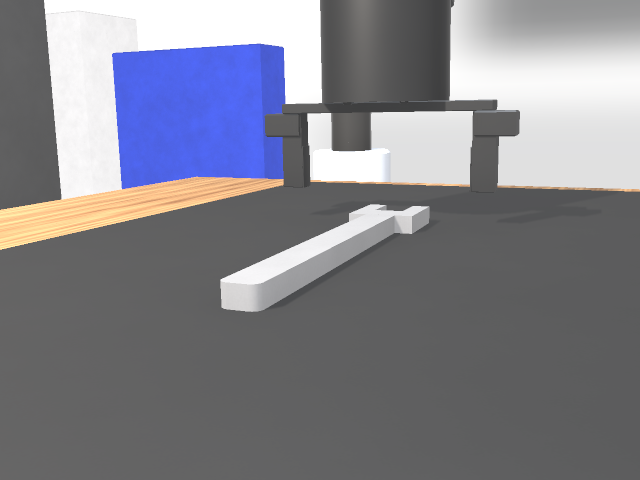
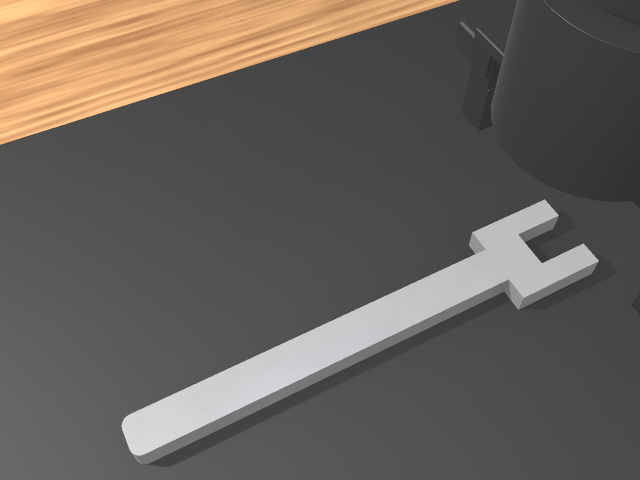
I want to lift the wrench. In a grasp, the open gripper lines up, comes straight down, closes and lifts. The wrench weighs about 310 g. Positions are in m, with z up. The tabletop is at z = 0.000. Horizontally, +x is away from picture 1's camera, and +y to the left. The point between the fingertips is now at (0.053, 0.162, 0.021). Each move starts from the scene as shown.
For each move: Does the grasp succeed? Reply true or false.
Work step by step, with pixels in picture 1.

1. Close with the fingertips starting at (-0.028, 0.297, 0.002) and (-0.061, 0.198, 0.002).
Open fingertips: (132, 250) and (329, 260)
Their height above the table: 0.002 m
Way in: a finger hits the wrench at (344, 242).
Answer: false

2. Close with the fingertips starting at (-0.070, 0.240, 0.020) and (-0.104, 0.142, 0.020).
Open fingertips: (232, 225) and (473, 234)
Their height above the table: 0.020 m
Way in: clear.
Between the pads: nothing. They close 0.010 m short of it.
Answer: false

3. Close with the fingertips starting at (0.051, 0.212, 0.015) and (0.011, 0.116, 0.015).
Open fingertips: (303, 200) and (475, 206)
Their height above the table: 0.015 m
Way in: clear.
Between the pads: nothing. They close 0.005 m short of it.
Answer: false
